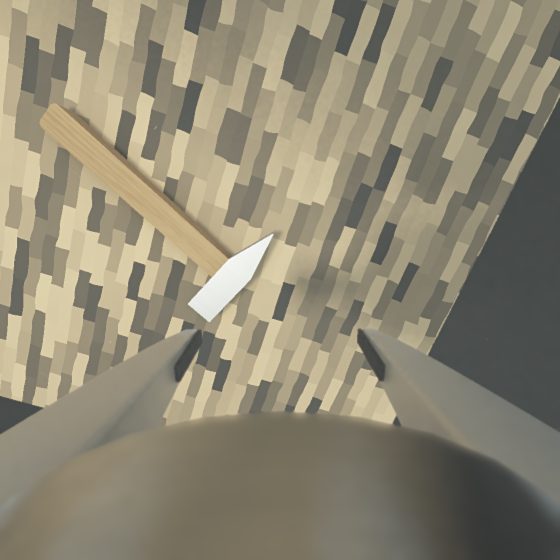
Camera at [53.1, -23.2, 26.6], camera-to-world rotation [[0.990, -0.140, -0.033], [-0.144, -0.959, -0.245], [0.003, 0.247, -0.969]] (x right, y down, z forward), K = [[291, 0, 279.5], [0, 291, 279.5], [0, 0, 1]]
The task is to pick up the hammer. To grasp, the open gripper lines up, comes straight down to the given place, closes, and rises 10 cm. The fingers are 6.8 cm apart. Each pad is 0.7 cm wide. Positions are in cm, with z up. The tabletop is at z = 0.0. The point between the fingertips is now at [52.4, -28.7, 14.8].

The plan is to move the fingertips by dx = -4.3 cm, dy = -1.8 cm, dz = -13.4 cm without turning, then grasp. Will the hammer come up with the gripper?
No

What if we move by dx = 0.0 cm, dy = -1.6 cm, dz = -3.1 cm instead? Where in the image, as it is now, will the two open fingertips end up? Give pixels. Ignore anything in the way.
[222, 338] and [344, 337]

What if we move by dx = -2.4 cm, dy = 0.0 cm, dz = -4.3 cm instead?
[181, 309] and [296, 308]

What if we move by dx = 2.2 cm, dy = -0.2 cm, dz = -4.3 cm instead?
[258, 302] and [375, 301]

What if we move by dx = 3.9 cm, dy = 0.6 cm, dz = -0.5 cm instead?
[287, 306] and [439, 306]

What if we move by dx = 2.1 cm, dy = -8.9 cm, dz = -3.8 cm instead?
[279, 432] and [386, 432]

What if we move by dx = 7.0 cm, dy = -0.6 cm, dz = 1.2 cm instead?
[369, 339] and [539, 338]

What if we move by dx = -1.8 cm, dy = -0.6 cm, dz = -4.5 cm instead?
[193, 316] and [307, 316]

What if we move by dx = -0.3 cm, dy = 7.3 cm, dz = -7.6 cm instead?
[204, 179] and [311, 179]
